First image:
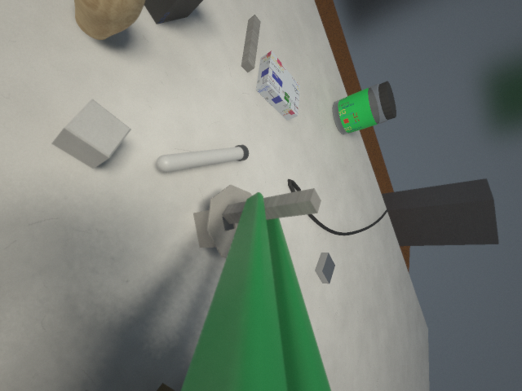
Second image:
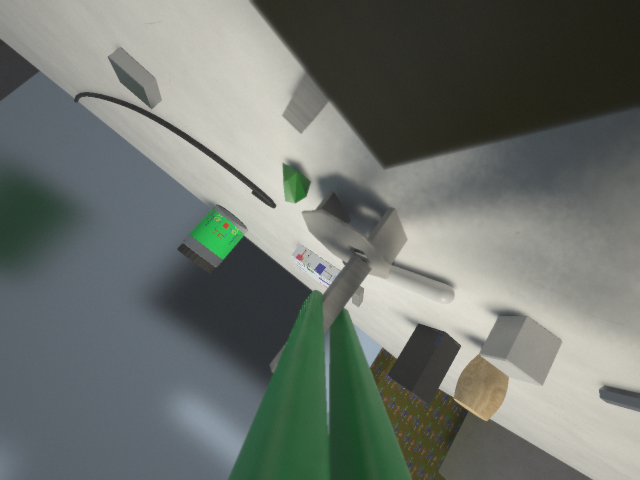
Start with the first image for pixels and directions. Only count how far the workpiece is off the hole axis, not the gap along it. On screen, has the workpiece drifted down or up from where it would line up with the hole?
Up
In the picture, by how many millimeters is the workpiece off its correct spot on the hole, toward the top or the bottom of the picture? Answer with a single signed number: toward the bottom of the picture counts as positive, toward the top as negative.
-5.9 mm
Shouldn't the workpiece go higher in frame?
No
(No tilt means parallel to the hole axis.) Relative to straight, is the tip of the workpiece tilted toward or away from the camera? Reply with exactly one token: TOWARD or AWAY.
TOWARD
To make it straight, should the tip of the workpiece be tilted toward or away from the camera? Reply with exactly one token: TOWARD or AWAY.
AWAY
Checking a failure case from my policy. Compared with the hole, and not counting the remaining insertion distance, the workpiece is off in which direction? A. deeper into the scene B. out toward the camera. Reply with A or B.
B
